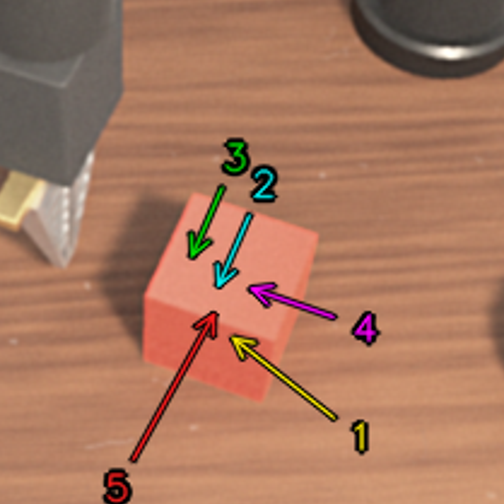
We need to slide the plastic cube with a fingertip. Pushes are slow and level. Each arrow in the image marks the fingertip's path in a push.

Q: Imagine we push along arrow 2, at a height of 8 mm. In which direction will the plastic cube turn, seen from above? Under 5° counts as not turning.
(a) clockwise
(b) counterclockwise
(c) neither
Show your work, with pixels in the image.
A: The push goes from (249, 215) to (218, 285).
In the image, it goes mostly down.
The center of mass is at (228, 299). Projected to the push's height, it's at (225, 321).
The push's line passes left of the center of mass.
Pushing down, left of the center of mass, turns it counterclockwise.
Answer: b
